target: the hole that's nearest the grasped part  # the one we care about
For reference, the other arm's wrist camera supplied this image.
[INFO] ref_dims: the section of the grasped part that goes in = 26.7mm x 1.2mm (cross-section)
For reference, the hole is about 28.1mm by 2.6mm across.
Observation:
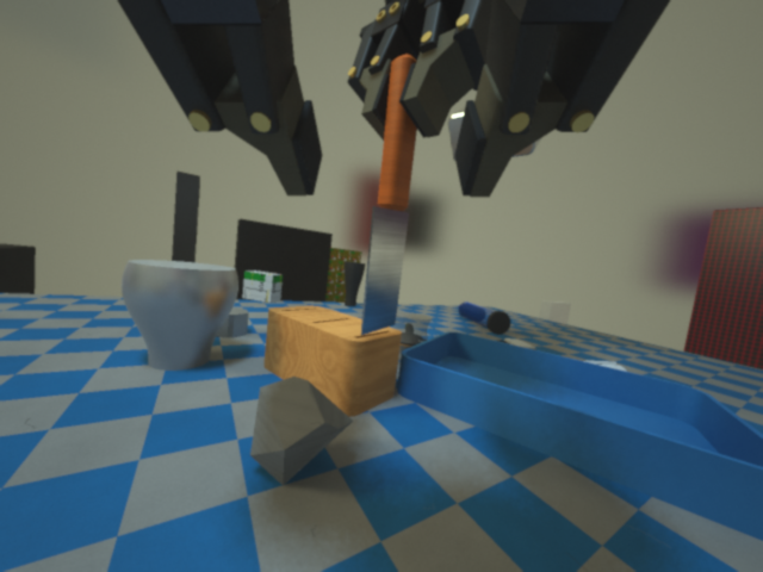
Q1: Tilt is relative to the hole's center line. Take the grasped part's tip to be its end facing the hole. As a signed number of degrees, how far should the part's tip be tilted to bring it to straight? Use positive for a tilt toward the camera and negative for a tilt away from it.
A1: +6.6°
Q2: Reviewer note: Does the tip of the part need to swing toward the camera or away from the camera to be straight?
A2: The tip needs to swing 6.6° toward the camera.
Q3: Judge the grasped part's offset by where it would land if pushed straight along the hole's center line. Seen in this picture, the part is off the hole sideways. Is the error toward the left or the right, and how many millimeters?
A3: Toward the right, 2 mm
